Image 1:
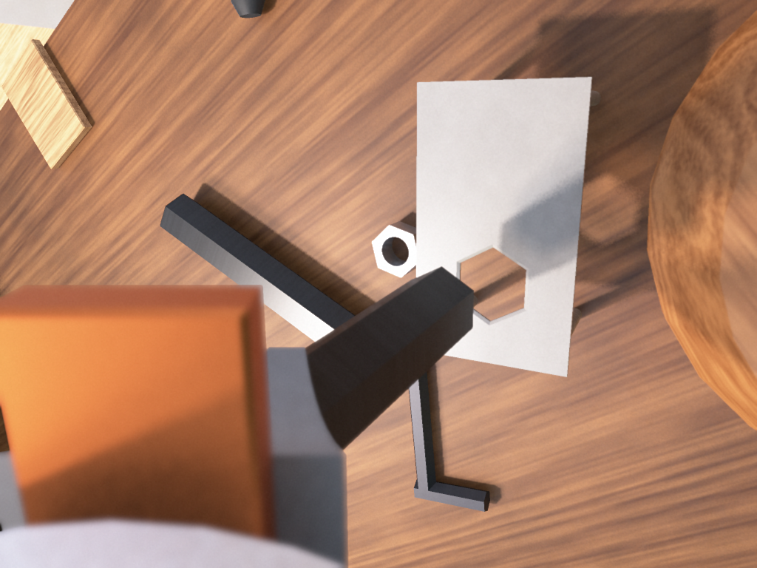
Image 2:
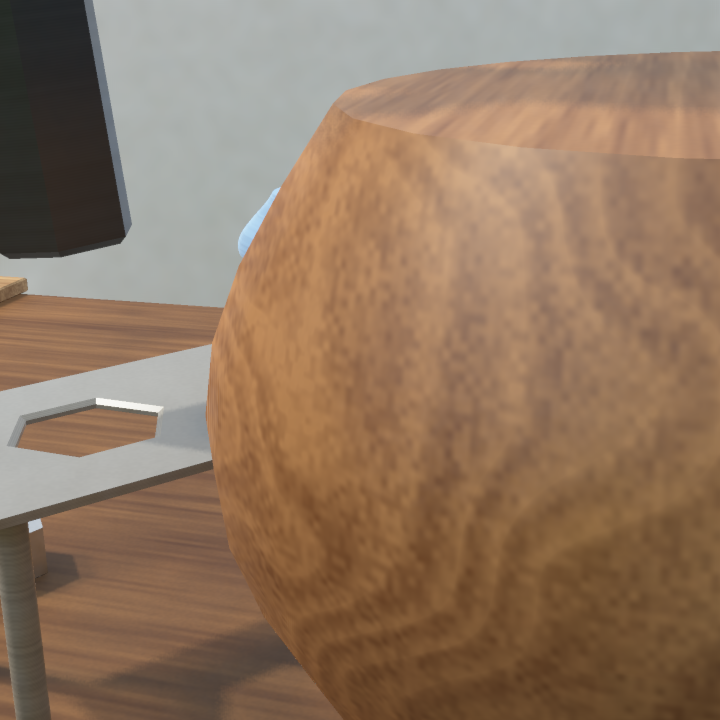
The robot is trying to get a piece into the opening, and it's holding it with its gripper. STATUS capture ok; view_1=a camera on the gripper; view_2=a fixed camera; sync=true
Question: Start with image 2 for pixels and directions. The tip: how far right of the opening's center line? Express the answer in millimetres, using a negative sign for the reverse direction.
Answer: -0.1
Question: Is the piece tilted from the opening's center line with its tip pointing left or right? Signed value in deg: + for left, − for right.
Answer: -5
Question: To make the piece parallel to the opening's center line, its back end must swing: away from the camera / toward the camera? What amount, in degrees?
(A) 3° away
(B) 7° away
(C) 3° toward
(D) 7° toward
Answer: C
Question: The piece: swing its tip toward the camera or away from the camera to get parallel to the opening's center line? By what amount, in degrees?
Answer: 3° away
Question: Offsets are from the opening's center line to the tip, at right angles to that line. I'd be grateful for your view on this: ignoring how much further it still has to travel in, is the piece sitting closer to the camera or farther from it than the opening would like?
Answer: farther
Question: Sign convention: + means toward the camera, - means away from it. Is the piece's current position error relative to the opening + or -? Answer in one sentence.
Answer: The error is -.
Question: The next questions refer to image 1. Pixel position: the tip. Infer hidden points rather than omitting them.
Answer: (443,302)
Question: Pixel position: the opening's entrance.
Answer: (490,285)
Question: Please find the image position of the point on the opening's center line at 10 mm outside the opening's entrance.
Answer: (481,294)
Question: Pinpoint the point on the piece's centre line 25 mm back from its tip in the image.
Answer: (400,335)
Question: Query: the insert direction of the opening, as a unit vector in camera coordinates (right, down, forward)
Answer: [0.45, -0.26, 0.85]
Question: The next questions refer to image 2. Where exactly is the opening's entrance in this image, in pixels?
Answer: (88,425)
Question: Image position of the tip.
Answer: (69,245)
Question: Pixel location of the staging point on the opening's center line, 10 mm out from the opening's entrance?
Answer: (82,366)
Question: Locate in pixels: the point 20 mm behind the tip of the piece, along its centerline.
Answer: (45,119)
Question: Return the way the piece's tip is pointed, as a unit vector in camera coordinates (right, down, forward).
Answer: [0.12, 0.95, 0.28]
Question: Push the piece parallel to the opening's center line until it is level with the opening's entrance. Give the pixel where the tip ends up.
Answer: (86,413)
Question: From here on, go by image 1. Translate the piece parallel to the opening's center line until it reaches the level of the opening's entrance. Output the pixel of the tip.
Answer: (474,277)
